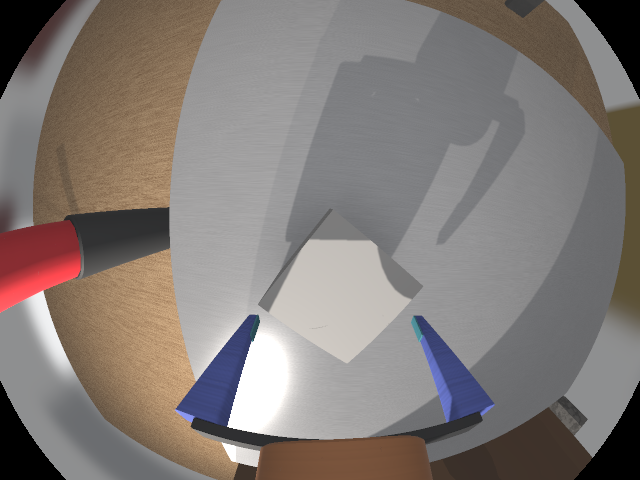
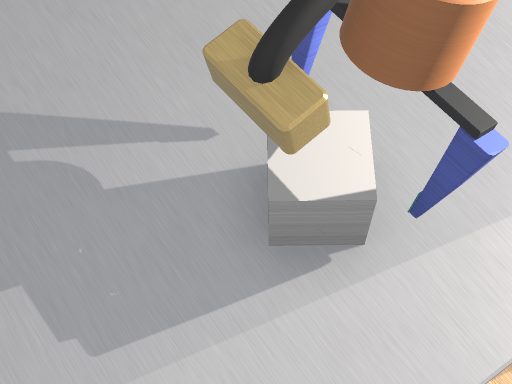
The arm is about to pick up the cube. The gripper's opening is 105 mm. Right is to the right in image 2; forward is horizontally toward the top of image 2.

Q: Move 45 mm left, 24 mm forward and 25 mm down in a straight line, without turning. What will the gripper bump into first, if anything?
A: The cube
